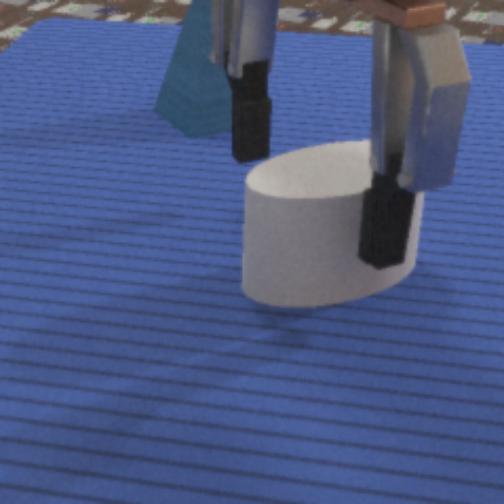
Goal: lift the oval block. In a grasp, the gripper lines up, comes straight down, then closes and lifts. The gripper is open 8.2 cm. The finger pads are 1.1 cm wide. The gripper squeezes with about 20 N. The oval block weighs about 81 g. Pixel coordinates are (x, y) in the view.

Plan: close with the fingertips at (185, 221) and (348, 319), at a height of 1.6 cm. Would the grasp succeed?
No.
